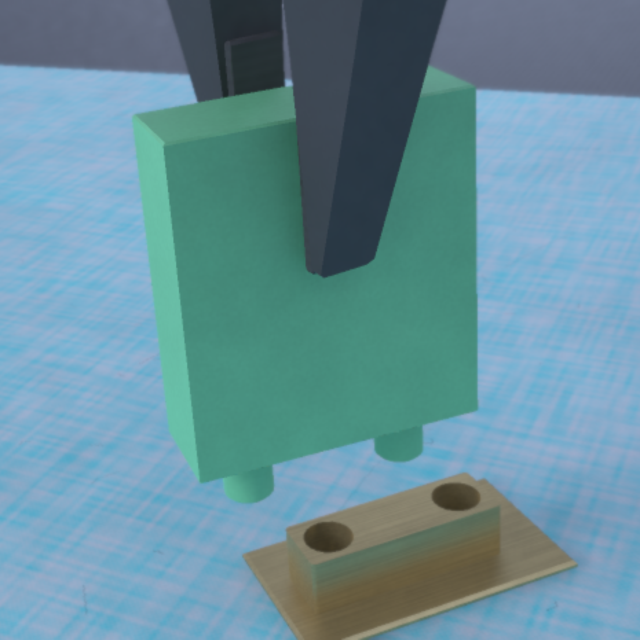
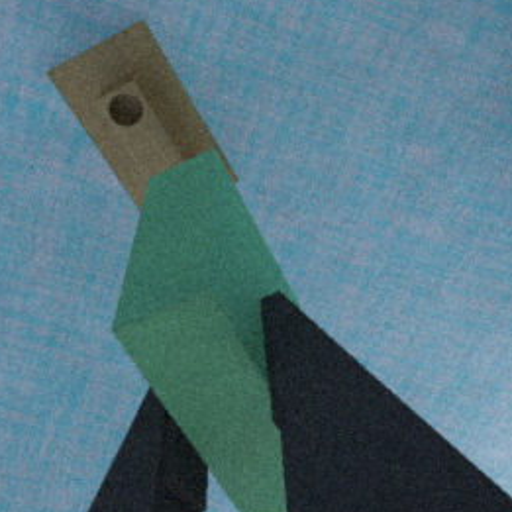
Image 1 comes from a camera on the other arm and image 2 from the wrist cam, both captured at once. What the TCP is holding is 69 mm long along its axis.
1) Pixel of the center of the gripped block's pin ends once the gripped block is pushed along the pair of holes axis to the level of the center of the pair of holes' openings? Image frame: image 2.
(227, 184)
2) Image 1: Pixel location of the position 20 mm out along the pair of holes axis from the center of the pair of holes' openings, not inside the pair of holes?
(389, 431)
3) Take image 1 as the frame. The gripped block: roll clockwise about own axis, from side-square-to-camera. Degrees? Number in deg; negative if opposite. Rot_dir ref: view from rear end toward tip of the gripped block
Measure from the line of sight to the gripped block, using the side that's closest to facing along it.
-22
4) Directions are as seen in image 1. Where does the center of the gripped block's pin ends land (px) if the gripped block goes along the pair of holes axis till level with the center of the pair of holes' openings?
(333, 588)
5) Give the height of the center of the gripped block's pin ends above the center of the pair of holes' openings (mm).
26.1 mm
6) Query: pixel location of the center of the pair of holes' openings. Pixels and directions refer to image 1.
(393, 516)
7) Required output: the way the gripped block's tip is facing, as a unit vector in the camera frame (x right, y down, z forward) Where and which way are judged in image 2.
[-0.05, -0.39, 0.92]
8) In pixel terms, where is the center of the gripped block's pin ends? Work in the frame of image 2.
(228, 225)
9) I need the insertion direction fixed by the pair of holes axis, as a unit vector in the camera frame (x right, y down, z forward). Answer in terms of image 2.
[-0.06, -0.39, 0.92]
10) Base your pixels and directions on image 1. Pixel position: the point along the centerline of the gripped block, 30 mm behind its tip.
(316, 320)
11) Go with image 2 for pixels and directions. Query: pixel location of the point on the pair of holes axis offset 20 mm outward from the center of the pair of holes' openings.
(144, 179)
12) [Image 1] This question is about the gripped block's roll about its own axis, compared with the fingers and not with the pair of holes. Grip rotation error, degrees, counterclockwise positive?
-9°
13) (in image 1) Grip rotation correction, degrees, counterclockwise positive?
+9°
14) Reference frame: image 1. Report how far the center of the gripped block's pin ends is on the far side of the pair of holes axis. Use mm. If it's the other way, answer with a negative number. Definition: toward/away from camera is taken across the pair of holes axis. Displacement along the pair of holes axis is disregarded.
-21.7
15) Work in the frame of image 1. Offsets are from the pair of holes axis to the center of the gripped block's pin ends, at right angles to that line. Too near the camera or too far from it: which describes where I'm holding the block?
Too near the camera.
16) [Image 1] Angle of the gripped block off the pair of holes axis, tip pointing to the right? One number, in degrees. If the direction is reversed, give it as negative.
0
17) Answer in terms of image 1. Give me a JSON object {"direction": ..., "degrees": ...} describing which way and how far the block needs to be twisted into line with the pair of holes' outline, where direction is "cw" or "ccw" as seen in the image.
{"direction": "ccw", "degrees": 2}
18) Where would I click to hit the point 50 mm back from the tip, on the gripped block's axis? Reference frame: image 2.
(230, 348)
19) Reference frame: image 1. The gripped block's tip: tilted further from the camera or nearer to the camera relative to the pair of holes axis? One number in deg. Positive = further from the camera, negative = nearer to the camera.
0
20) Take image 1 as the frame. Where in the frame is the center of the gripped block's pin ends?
(325, 470)
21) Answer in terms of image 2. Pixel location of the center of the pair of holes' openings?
(151, 150)
